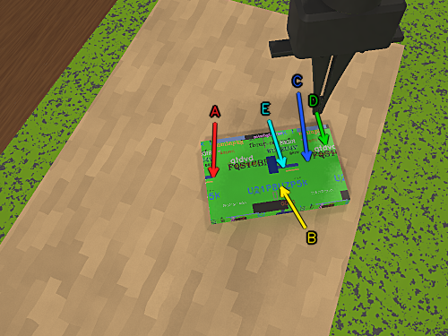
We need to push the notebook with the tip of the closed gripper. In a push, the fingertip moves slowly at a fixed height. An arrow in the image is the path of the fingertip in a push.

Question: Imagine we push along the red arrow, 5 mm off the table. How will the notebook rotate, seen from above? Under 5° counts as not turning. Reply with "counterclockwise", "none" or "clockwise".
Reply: counterclockwise
